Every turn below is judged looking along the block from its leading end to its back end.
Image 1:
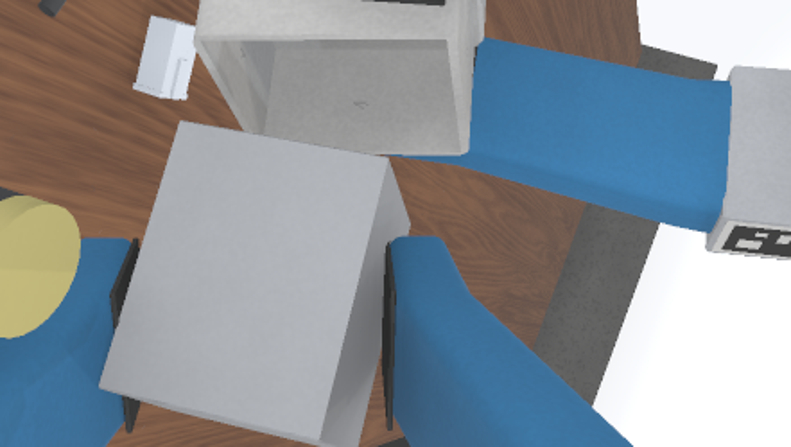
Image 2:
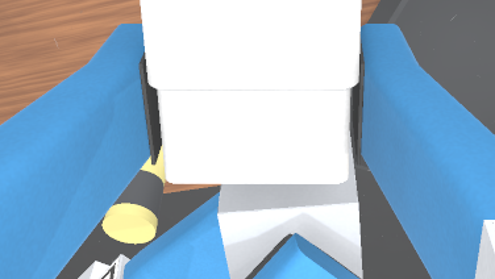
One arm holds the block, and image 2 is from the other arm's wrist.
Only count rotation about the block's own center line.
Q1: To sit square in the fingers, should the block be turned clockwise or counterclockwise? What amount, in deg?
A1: Counterclockwise, 10°

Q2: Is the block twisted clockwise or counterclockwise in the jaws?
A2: Clockwise
